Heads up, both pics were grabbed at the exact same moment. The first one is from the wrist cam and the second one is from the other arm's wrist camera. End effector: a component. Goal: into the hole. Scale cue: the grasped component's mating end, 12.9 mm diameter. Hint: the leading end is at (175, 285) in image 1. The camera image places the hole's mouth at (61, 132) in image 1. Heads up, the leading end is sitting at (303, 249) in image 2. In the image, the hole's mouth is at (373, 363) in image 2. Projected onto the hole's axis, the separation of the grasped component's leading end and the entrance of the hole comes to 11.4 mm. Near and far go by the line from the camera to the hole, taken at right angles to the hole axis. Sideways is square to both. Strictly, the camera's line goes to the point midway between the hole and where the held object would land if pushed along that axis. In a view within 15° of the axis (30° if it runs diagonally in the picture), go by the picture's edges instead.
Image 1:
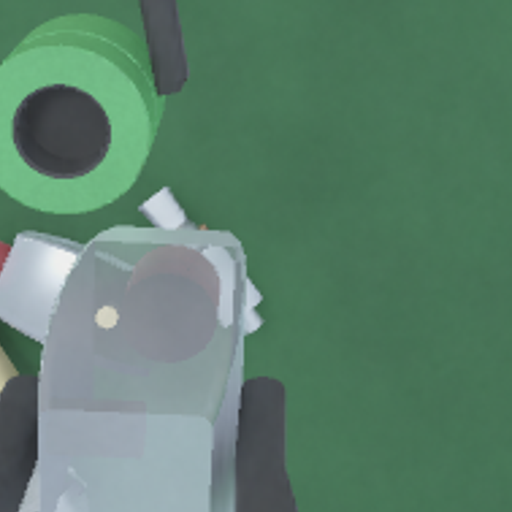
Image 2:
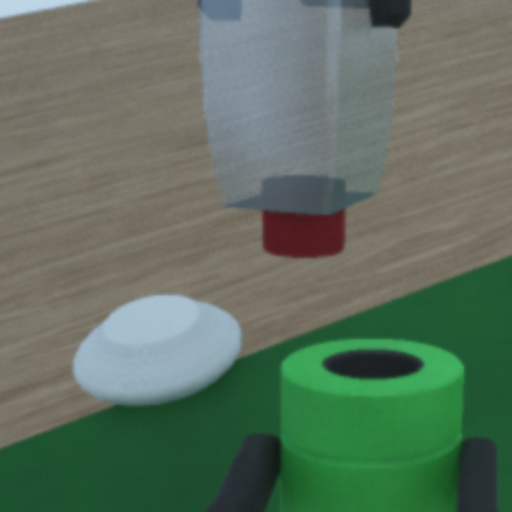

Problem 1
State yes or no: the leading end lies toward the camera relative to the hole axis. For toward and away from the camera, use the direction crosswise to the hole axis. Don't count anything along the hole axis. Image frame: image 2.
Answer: no

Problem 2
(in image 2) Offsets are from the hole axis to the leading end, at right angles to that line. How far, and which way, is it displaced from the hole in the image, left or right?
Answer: 10 mm left

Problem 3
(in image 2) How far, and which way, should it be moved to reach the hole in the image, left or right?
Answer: 10 mm right

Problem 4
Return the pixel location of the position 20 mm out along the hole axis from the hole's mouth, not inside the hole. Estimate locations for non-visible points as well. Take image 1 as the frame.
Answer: (35, 176)

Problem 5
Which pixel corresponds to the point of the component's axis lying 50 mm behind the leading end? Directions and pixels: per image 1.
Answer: (133, 474)

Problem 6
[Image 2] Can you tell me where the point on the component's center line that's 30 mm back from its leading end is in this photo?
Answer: (304, 57)

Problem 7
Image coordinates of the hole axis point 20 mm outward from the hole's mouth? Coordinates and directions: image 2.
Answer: (376, 223)

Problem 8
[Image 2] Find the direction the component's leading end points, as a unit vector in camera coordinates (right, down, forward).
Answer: [-0.04, 0.98, 0.19]

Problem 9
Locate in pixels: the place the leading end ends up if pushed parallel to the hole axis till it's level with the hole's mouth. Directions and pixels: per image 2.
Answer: (303, 319)

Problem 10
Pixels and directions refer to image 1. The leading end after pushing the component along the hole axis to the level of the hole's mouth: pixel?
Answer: (181, 255)
